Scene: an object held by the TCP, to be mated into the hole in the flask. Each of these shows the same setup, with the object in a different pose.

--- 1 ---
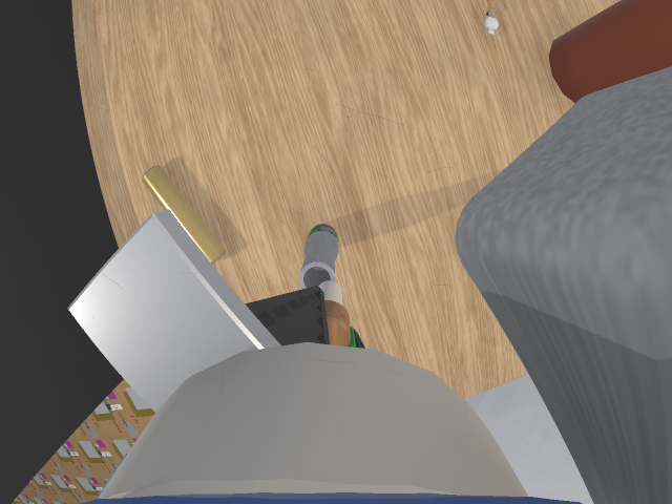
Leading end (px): (329, 292)
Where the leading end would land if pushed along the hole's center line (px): (329, 291)
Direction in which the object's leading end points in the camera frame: [0.01, -0.27, 0.96]
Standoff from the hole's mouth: 2.1 mm

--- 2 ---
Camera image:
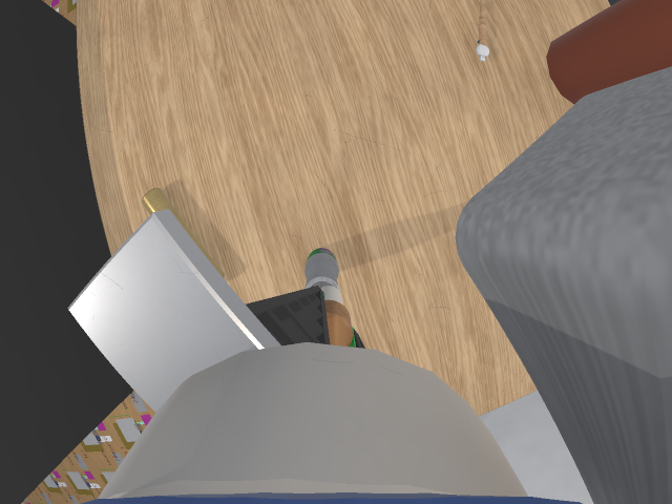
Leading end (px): (328, 297)
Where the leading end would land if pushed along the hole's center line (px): (328, 297)
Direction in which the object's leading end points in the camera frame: [-0.01, -0.19, 0.98]
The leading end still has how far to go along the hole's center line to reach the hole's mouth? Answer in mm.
Hard to tell from nearly end-on: about 0 to 12 mm. A look from the side would settle it.

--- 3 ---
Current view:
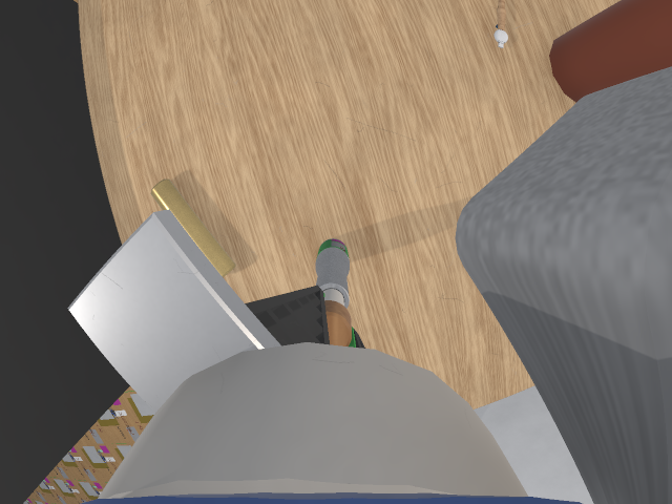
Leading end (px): (331, 300)
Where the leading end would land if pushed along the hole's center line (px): (331, 300)
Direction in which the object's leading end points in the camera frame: [0.02, -0.15, 0.99]
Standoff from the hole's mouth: 0.4 mm

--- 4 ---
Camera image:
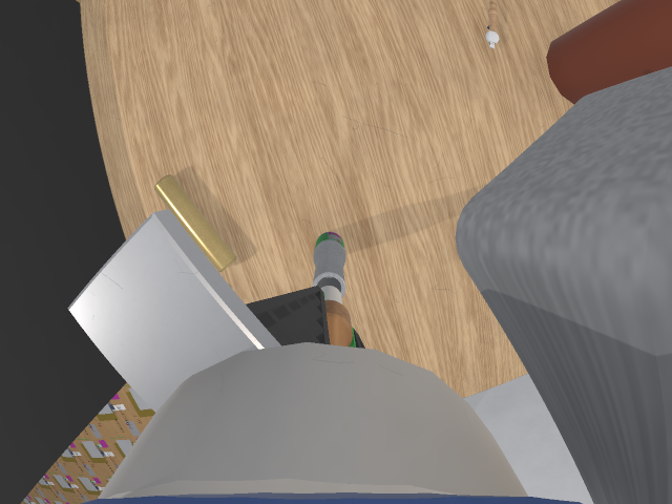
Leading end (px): (328, 297)
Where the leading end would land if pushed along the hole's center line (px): (329, 288)
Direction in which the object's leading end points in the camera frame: [-0.01, -0.19, 0.98]
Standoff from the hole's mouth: 14.2 mm

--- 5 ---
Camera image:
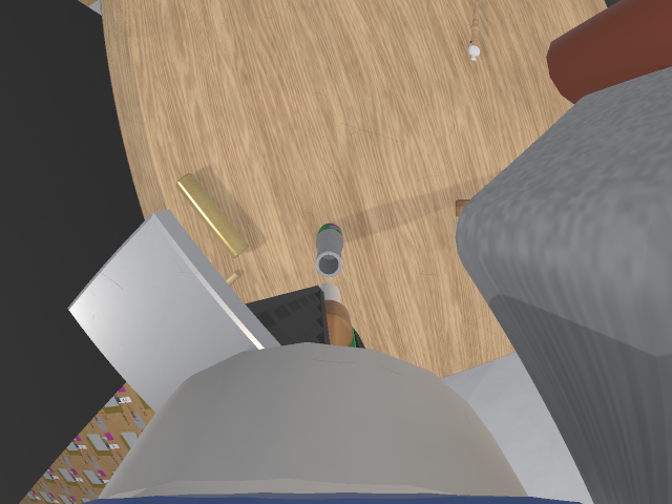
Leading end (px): (327, 294)
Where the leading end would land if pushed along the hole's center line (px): (328, 264)
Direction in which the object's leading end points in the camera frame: [-0.03, -0.24, 0.97]
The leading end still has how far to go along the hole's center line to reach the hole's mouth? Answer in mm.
Hard to tell from nearly end-on: about 52 to 75 mm. A look from the side would settle it.

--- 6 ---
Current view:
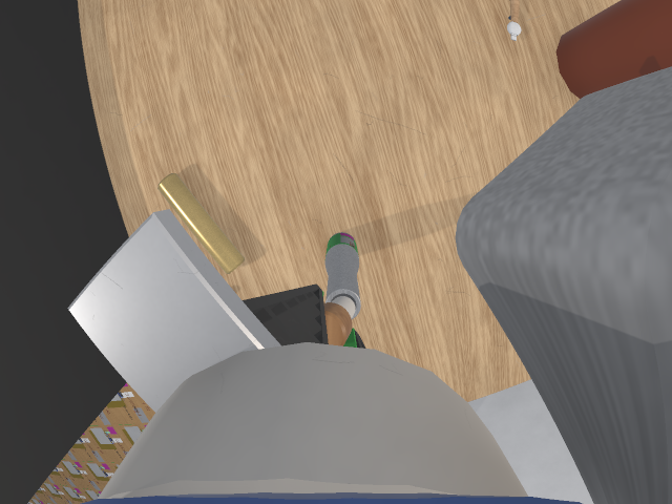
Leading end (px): (343, 308)
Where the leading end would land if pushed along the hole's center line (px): (343, 306)
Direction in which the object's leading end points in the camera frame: [0.19, -0.06, 0.98]
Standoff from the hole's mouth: 2.7 mm

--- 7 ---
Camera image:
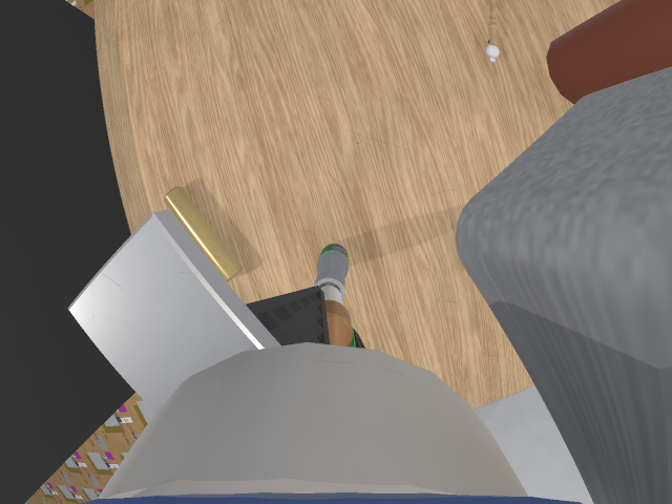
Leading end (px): (328, 297)
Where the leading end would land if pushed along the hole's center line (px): (330, 288)
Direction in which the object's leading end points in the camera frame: [-0.01, -0.19, 0.98]
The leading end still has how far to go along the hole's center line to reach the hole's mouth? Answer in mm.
Hard to tell from nearly end-on: about 11 to 30 mm. A look from the side would settle it.

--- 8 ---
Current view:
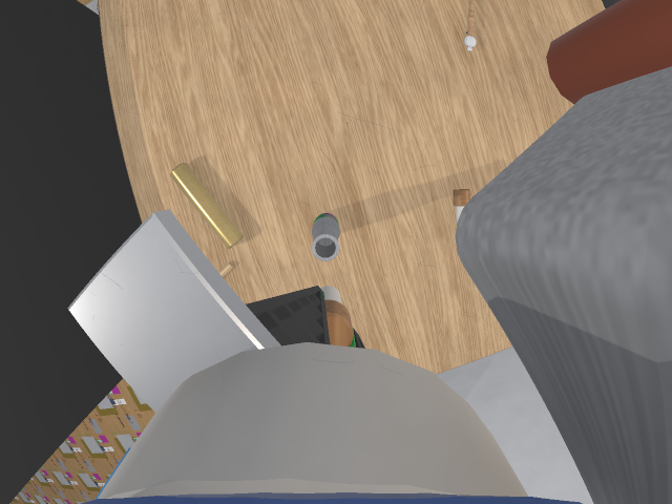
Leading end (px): (328, 297)
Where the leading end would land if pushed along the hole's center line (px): (327, 269)
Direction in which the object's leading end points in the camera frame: [-0.03, -0.19, 0.98]
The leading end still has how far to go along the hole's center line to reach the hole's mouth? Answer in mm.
Hard to tell from nearly end-on: about 48 to 71 mm. A look from the side would settle it.
